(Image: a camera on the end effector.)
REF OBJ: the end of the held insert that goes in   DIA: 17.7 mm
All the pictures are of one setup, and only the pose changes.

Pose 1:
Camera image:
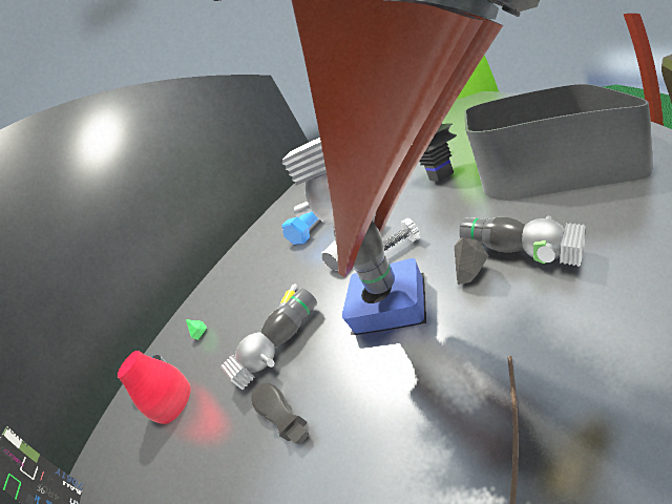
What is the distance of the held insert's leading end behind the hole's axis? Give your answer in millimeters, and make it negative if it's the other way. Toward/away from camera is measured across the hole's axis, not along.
-6.0
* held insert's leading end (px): (380, 282)
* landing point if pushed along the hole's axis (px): (386, 292)
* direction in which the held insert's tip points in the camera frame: [0.44, 0.73, 0.52]
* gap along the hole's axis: 9.1 mm

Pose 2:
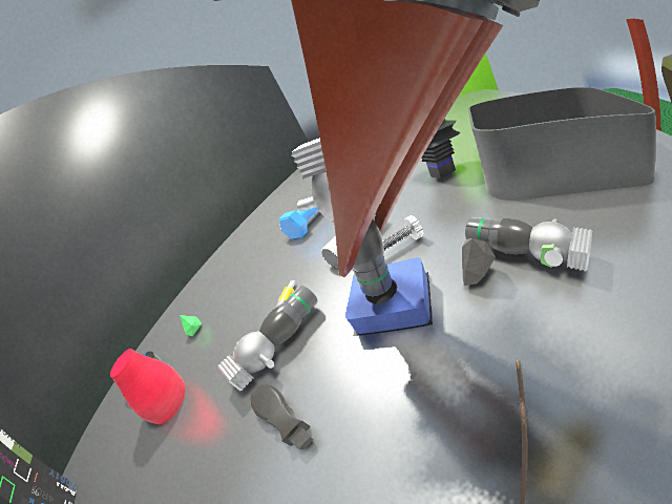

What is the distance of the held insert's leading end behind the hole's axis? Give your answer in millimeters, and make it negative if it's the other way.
-2.4
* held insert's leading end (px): (376, 285)
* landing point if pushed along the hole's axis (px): (381, 293)
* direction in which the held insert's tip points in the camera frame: [0.36, 0.79, 0.50]
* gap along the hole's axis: 7.3 mm

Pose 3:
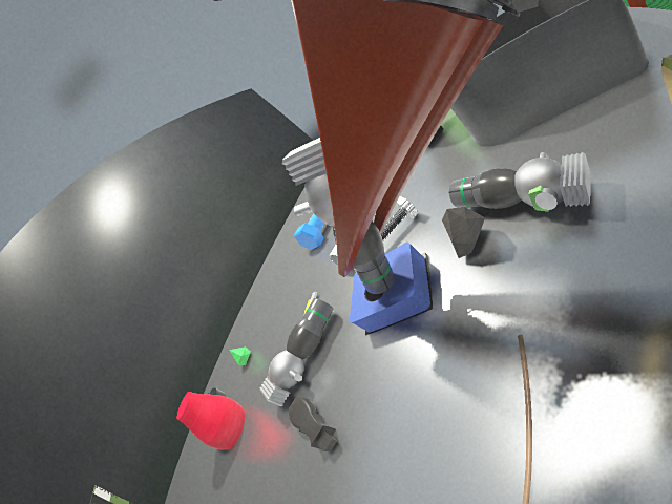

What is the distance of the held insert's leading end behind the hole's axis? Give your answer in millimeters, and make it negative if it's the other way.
-4.4
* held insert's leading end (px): (380, 282)
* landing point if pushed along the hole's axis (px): (383, 284)
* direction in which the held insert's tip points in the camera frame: [0.44, 0.73, 0.52]
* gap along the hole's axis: 3.2 mm

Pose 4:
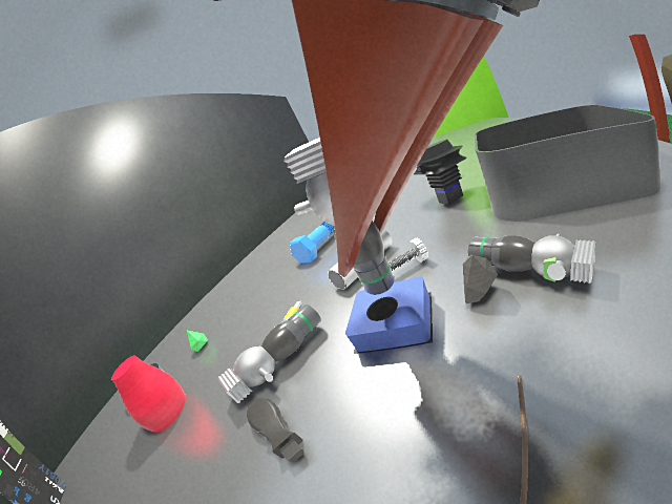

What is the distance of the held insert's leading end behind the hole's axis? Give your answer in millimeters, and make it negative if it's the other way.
2.0
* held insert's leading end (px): (379, 283)
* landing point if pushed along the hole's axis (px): (389, 302)
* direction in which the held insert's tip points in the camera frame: [0.43, 0.75, 0.50]
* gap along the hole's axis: 15.0 mm

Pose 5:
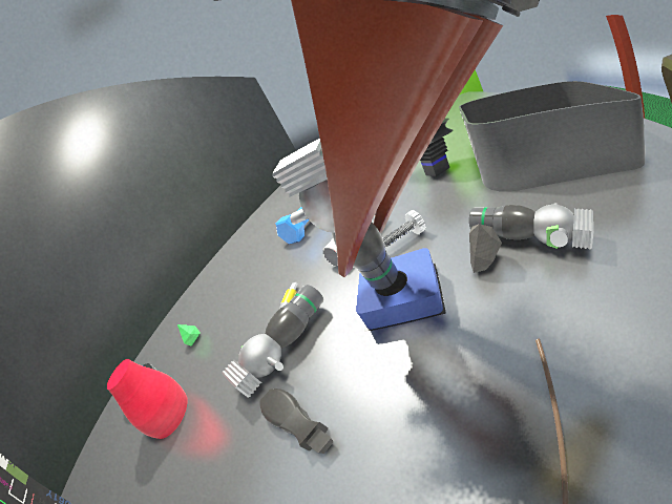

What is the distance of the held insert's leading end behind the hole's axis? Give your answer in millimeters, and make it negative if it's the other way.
2.5
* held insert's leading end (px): (383, 276)
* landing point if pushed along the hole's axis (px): (385, 281)
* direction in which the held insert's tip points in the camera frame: [0.51, 0.63, 0.58]
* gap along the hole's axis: 4.2 mm

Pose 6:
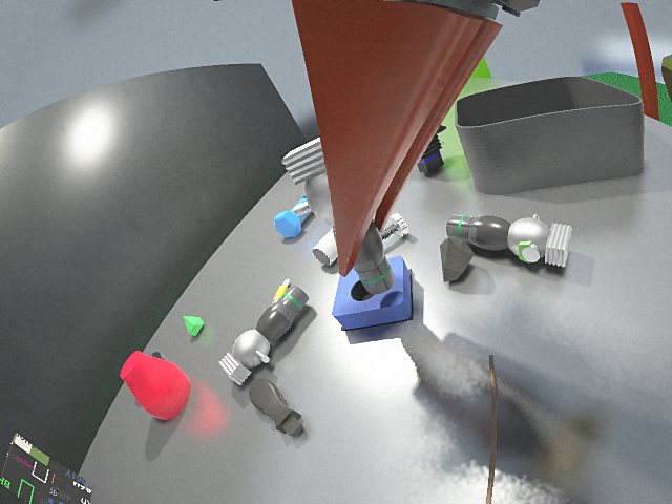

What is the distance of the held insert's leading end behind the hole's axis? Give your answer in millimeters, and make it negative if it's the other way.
-13.4
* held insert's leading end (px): (380, 282)
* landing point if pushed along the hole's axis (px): (386, 293)
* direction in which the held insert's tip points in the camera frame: [0.44, 0.75, 0.50]
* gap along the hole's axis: 9.6 mm

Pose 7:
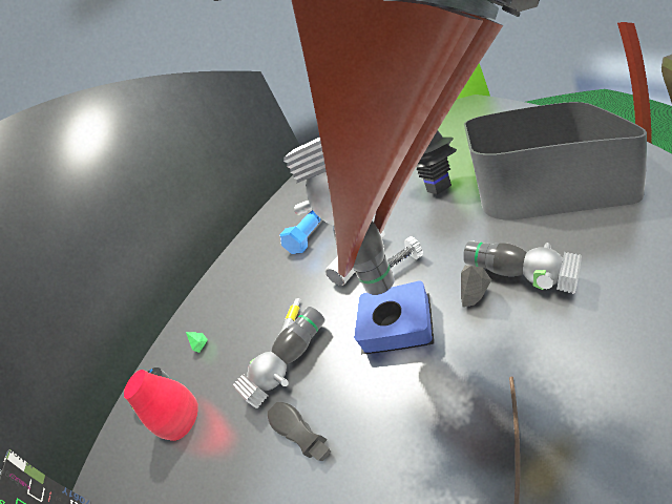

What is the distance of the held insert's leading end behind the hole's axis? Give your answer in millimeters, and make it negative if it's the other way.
-2.0
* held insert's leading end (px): (379, 283)
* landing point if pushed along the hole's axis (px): (393, 312)
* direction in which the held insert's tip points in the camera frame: [0.43, 0.76, 0.48]
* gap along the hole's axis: 26.6 mm

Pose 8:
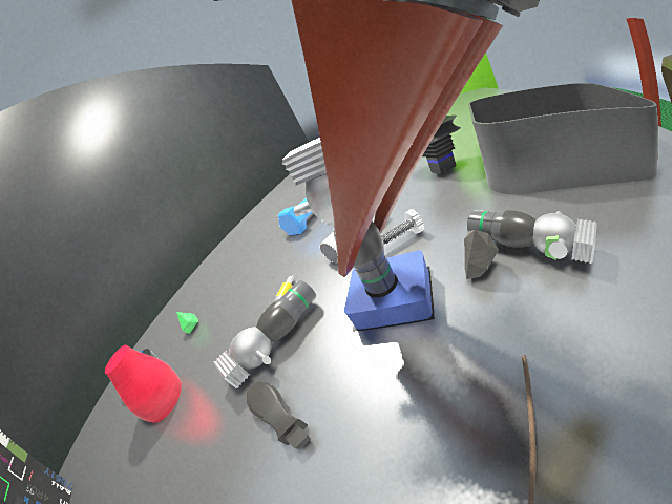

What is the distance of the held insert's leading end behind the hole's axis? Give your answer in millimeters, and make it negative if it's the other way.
0.0
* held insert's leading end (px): (380, 282)
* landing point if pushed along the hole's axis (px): (381, 284)
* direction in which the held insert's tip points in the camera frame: [0.44, 0.73, 0.52]
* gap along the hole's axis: 1.7 mm
